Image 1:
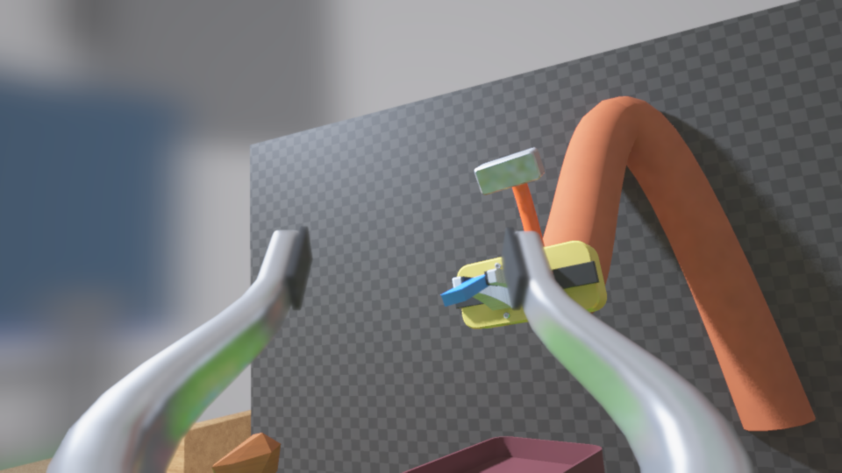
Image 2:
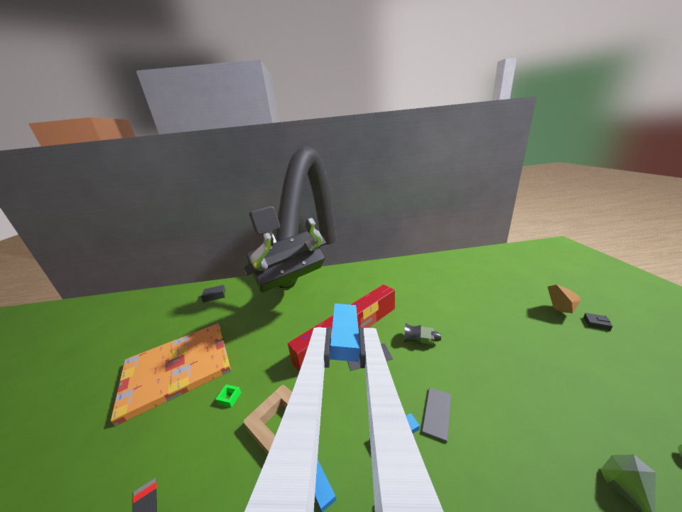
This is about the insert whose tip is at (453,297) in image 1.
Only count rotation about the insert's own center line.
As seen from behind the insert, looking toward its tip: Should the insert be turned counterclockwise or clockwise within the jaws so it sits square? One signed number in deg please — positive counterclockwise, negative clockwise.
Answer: 5
